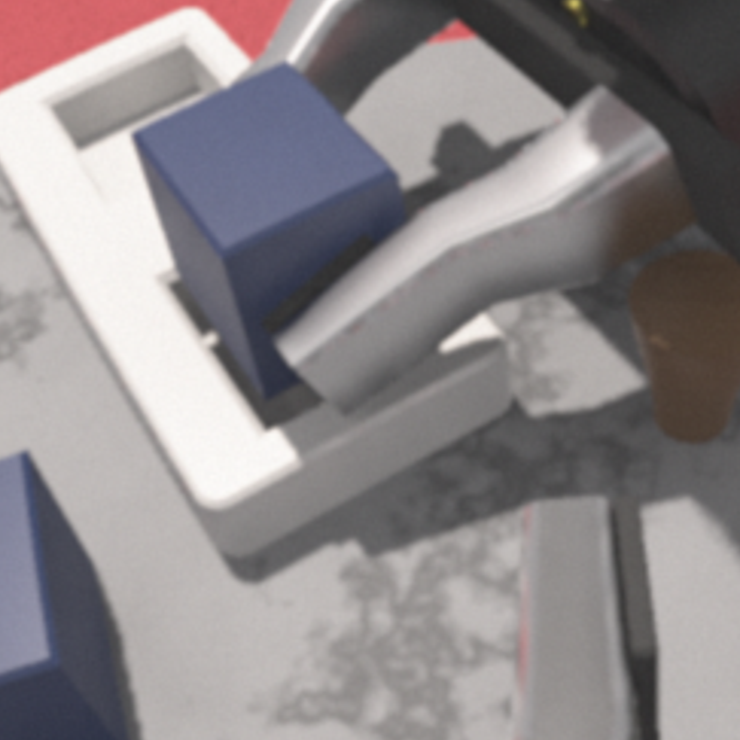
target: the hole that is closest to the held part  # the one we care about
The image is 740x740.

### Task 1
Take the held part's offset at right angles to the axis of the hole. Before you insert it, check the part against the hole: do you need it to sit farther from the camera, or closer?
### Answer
Closer
